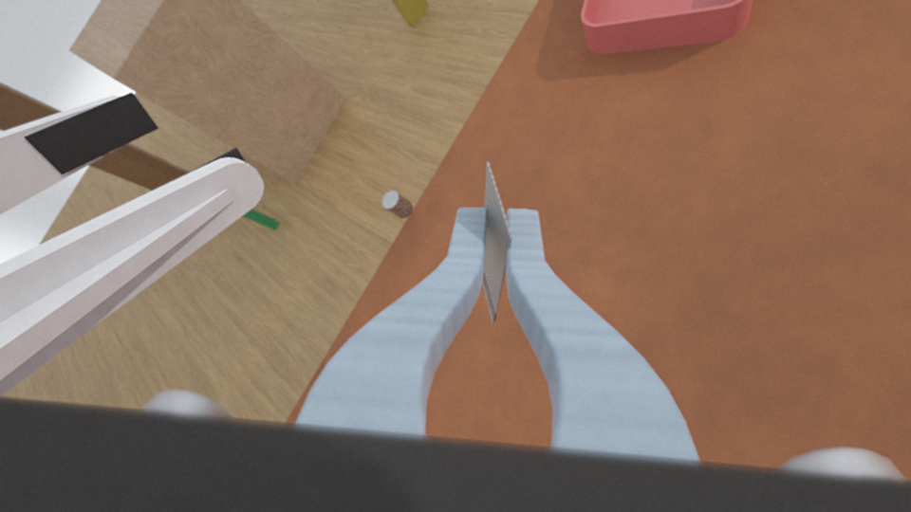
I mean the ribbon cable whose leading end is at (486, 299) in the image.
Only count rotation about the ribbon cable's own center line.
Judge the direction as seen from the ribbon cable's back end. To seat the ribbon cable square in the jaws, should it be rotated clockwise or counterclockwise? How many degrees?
Clockwise, 17°
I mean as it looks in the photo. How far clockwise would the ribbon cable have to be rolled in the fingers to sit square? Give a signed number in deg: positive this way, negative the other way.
+17
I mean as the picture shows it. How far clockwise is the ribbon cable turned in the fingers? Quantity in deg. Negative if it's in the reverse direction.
-17
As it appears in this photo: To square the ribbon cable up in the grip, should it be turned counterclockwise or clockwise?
Clockwise
